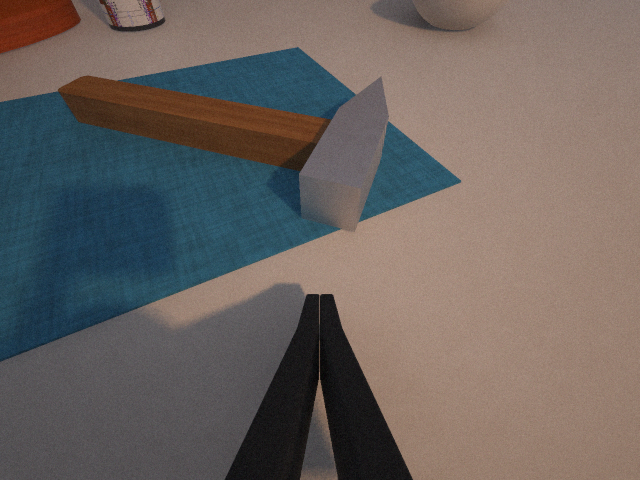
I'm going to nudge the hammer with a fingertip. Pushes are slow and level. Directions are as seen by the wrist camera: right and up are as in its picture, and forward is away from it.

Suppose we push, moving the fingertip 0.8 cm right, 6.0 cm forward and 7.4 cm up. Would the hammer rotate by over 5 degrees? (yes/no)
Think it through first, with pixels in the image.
The push goes from [319, 317] to [332, 169].
In the image, it goes mostly up.
The center of mass is at [334, 148]. Projected to the push's height, it's at [334, 154].
The push's line passes through the center of mass.
Pushing up, through the center of mass, slides it with almost no turn.
Answer: no
